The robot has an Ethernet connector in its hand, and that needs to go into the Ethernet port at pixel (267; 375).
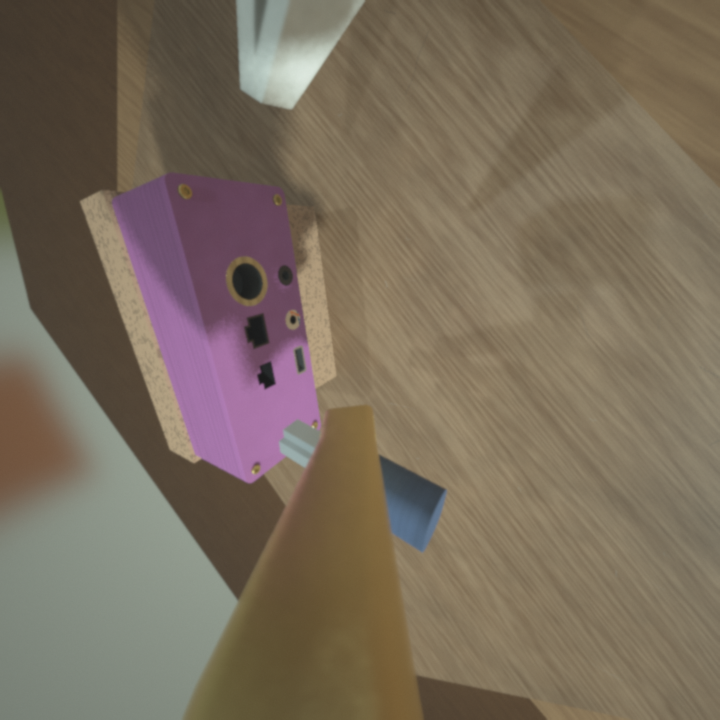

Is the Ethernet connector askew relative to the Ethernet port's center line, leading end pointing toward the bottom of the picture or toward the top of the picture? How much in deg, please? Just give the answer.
Up, 9°
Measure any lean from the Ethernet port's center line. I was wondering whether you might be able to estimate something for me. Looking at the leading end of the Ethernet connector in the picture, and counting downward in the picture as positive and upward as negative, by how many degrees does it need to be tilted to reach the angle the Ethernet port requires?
+9°
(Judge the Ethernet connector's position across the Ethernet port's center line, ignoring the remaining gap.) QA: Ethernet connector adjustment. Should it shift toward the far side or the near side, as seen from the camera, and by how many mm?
Far side, 14 mm
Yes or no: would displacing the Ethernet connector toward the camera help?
No
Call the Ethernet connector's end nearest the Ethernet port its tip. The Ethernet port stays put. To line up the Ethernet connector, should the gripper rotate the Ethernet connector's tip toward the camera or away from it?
Rotate the tip 6° away from the camera.
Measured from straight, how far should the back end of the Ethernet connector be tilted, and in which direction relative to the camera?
6°, toward the camera
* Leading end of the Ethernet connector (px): (291, 437)
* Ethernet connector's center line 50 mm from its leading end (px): (427, 516)
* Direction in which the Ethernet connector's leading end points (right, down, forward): [-0.83, -0.30, 0.48]
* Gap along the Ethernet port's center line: 37 mm
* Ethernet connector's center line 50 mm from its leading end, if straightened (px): (430, 486)
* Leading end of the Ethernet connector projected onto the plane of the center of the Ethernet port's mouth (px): (226, 413)
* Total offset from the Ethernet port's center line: 25 mm
